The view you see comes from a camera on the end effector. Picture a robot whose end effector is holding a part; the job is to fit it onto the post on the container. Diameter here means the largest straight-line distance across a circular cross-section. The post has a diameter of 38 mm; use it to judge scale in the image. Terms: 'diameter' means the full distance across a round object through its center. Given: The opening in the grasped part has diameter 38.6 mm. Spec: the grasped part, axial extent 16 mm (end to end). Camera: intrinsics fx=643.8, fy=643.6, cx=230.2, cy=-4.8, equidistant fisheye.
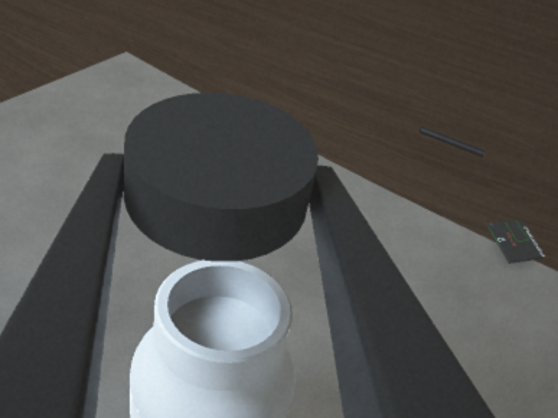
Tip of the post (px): (224, 305)
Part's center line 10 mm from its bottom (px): (219, 163)
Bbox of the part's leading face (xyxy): [124, 142, 306, 262]
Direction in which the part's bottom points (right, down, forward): [-0.10, 0.92, 0.39]
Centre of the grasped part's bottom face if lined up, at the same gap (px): (240, 197)
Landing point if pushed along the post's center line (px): (202, 305)
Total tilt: 0 deg
